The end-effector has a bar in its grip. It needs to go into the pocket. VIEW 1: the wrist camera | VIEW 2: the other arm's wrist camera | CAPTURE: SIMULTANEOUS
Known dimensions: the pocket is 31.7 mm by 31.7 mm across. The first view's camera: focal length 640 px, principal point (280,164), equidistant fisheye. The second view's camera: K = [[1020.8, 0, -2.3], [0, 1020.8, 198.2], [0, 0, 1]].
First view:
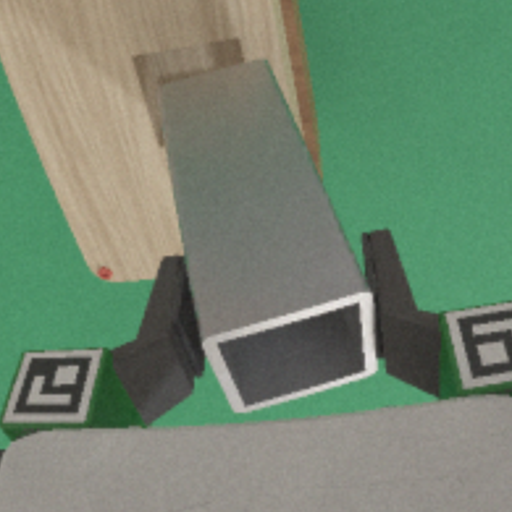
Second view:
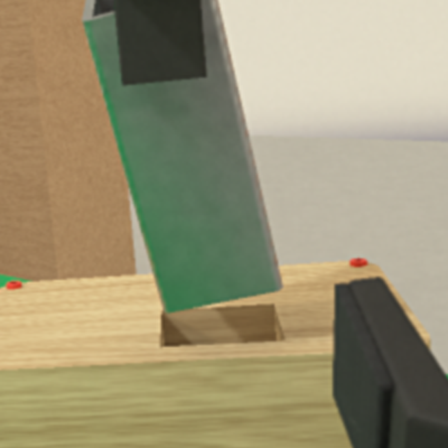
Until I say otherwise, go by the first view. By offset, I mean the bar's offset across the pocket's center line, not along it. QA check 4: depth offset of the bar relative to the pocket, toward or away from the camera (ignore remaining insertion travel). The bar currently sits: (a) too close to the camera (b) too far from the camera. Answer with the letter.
a

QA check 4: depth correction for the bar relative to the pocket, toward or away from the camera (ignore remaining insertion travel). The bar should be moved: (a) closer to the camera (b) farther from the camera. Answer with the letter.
b

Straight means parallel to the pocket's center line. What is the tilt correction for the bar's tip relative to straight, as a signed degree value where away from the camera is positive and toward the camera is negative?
+3°

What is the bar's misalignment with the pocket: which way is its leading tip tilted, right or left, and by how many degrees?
Left, 15 degrees

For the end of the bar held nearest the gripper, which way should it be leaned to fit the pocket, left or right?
left

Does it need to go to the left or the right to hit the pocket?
left
